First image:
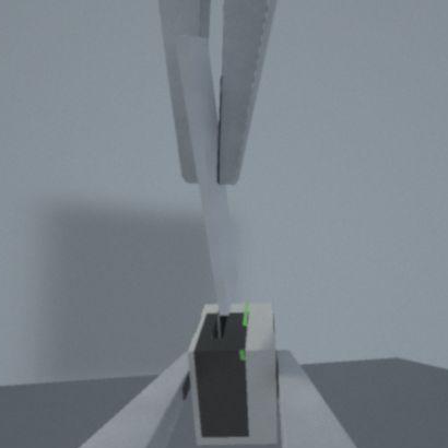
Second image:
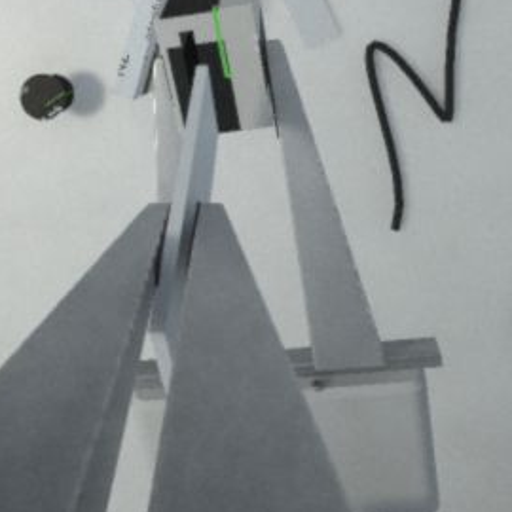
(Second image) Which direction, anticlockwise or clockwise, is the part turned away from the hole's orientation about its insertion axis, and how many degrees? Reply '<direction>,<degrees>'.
clockwise,4
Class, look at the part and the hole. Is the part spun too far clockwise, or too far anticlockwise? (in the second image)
clockwise
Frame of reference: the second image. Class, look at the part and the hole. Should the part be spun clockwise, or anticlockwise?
anticlockwise
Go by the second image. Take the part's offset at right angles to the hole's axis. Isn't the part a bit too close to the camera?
No
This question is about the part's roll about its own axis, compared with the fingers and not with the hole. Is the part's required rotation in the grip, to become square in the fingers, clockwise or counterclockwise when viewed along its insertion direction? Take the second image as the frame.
Clockwise
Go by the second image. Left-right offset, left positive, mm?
-6.0 mm
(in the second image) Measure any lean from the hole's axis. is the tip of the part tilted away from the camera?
no
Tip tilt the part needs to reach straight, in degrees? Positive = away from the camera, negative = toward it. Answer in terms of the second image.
+11°
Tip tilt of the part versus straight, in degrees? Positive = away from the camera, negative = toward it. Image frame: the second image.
-11°
